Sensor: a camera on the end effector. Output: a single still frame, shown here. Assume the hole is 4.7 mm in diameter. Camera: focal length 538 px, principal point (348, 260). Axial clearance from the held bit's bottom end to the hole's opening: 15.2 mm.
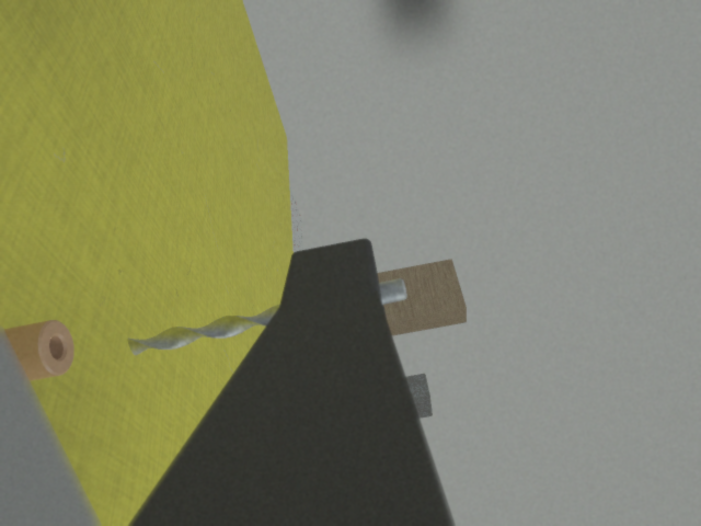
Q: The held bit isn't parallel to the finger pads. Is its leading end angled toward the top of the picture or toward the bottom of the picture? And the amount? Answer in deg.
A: 0°
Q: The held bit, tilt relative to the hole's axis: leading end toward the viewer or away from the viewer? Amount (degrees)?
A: toward, 3°
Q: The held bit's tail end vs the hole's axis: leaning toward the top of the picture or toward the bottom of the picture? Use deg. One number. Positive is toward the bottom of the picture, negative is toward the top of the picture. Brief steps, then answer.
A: Leading end at (132, 346)
50 mm back along its center line: (379, 294)
If it were straight, that would be at (380, 300)
The difference has a component of 6.7 px toward the top of the picture
At about 5.17 px/mm, that's 6.7 / 5.17 = 1.3 mm
Its tail end leans asin(1.3 / 50) = 1° that way, so its leading end points toward the bottom of the picture
=> -1
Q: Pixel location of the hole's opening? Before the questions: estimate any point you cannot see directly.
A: (58, 347)
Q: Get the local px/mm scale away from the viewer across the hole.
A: 3.1
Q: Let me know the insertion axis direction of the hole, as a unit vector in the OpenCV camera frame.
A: [-0.98, 0.19, 0.06]
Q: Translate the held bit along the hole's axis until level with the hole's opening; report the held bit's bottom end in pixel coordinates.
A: (59, 360)
